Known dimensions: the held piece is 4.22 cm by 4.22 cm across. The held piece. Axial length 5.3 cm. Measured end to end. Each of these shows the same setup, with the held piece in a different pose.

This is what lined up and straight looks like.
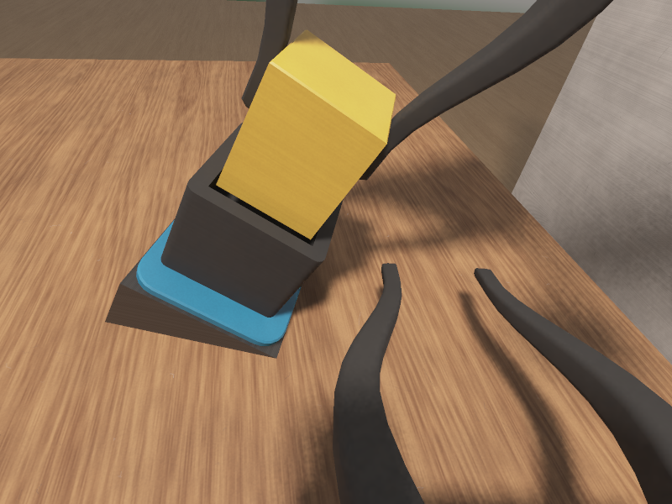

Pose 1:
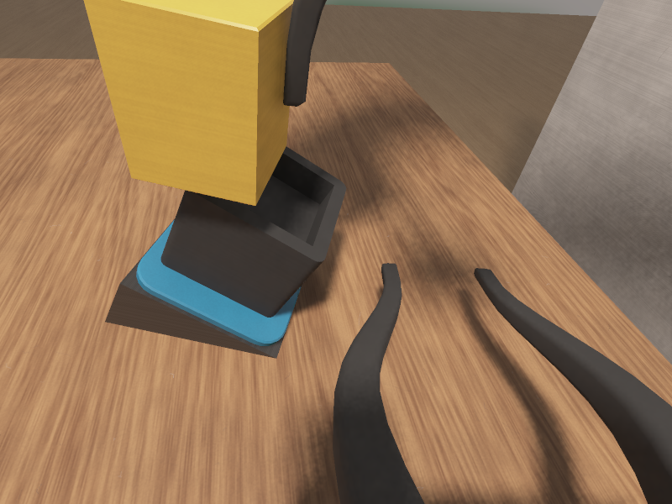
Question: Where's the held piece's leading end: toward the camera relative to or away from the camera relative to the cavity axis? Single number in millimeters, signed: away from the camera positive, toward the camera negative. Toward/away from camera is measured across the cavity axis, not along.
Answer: -15.0
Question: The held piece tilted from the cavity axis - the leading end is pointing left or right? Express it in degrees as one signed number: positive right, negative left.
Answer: +21.4
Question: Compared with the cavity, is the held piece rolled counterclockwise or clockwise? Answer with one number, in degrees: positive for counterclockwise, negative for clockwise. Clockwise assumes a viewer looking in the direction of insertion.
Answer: +2.7
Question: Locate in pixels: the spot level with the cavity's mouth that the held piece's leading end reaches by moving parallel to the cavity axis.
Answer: [211, 175]
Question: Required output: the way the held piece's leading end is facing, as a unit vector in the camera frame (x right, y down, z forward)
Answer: [-0.16, 0.70, 0.69]

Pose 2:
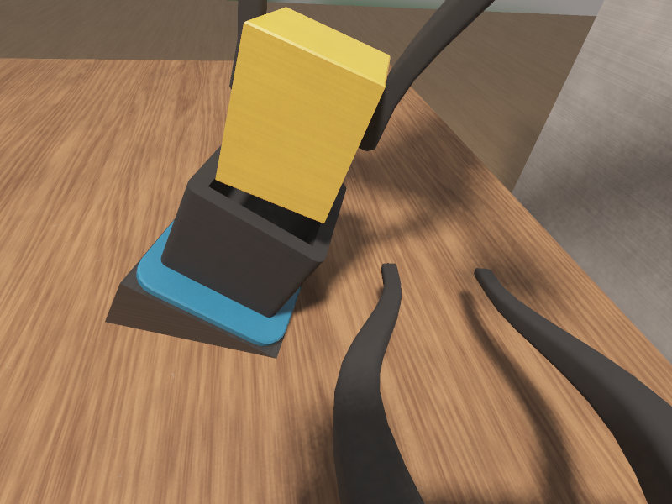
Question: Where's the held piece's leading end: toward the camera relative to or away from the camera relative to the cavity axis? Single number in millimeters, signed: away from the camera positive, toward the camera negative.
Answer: -5.0
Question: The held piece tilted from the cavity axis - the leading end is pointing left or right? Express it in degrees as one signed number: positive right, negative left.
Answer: +11.1
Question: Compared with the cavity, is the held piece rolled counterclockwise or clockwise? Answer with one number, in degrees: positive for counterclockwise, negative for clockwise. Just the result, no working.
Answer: 0.0
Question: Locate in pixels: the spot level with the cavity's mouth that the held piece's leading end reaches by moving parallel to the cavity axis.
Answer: [276, 191]
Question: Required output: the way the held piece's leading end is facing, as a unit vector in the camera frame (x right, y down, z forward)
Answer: [-0.35, 0.70, 0.62]

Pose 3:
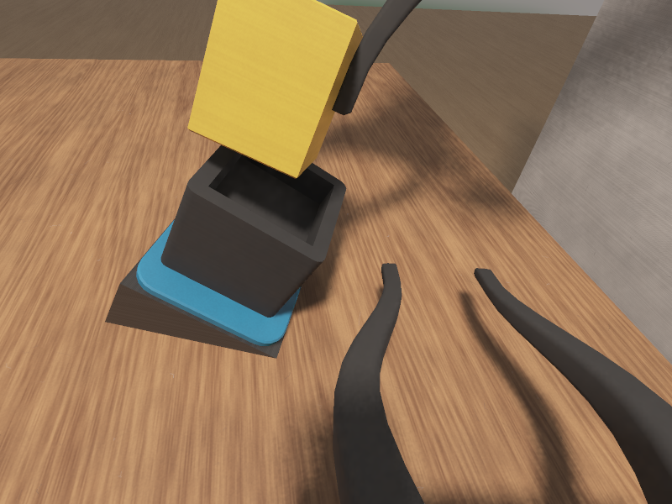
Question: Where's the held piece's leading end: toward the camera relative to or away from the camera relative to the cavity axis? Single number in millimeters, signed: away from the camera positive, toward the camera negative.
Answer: +1.3
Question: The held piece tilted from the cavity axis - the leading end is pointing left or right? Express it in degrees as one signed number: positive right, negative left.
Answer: +9.0
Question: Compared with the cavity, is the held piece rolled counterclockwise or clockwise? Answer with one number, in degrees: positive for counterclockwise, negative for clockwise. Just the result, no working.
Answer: -5.1
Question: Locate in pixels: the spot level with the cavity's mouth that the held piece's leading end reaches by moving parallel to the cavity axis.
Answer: [250, 166]
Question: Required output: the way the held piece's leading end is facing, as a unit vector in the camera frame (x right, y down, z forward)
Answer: [-0.39, 0.82, 0.41]

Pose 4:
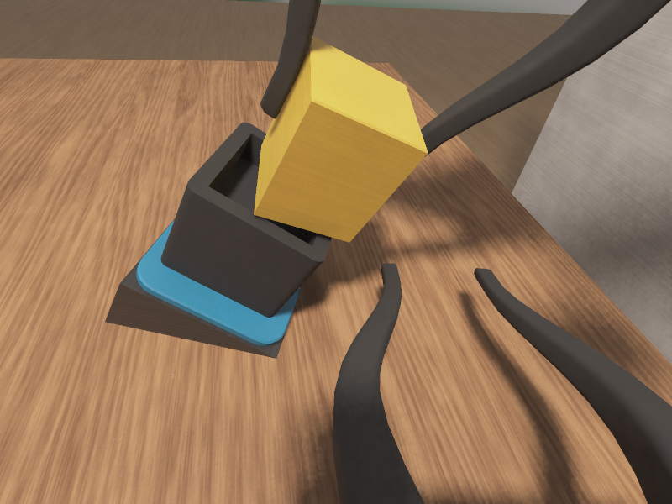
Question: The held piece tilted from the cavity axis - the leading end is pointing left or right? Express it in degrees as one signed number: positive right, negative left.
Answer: +1.9
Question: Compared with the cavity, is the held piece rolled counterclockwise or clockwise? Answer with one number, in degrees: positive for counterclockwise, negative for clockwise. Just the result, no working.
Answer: +17.2
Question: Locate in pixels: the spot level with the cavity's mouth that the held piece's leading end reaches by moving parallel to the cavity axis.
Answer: [300, 197]
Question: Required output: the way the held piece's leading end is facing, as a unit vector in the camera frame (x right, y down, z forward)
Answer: [-0.47, 0.56, 0.69]

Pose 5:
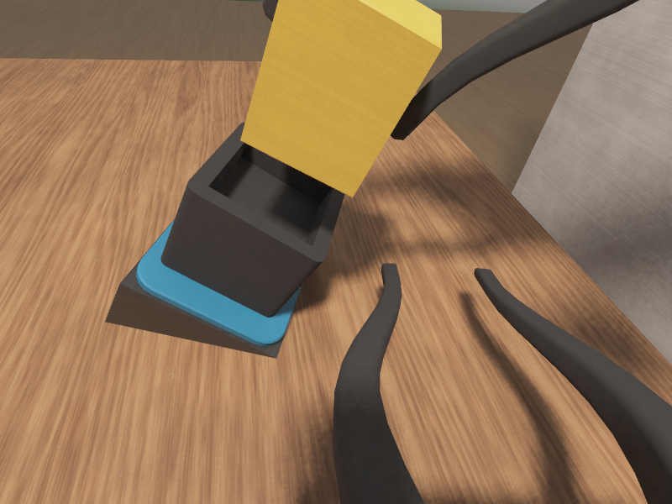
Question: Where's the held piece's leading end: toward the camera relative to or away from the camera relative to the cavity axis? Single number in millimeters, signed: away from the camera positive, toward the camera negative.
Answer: -3.1
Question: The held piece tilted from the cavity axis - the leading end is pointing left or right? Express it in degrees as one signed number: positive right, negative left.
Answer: +7.2
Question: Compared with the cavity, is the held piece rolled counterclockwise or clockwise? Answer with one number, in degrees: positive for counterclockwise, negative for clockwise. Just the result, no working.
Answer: -1.6
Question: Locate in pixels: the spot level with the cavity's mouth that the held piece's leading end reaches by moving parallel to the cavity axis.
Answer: [282, 192]
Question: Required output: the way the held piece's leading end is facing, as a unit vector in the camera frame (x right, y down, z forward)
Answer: [-0.40, 0.63, 0.67]

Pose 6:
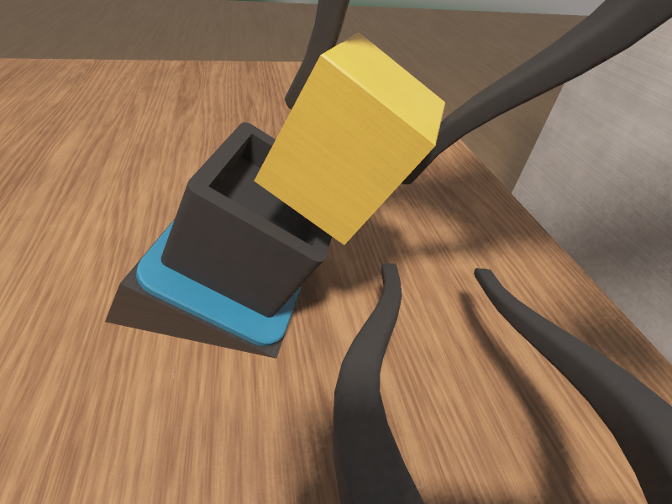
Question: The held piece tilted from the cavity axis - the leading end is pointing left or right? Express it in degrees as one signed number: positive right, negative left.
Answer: 0.0
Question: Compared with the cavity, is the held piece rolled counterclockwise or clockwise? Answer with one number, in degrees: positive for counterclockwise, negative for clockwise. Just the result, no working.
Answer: -7.5
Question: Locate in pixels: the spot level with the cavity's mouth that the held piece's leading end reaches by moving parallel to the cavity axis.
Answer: [307, 203]
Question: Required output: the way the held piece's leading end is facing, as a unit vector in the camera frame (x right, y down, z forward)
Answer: [-0.51, 0.57, 0.65]

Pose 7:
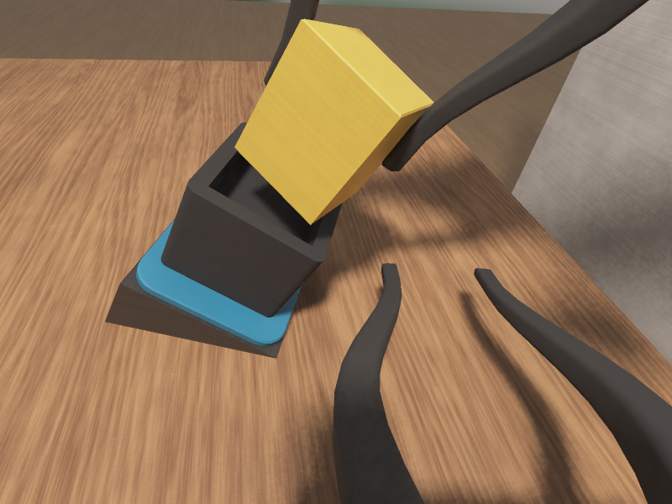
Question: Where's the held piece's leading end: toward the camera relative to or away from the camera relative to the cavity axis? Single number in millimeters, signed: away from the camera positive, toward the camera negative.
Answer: +3.3
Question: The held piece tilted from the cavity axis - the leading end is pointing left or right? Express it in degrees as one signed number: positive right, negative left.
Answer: -2.5
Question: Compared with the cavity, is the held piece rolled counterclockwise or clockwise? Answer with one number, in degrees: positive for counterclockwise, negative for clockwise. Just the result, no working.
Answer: -21.4
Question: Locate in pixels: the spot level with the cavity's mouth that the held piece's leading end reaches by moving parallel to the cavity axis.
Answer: [291, 187]
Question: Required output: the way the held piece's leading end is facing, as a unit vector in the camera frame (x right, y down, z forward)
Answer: [-0.55, 0.57, 0.61]
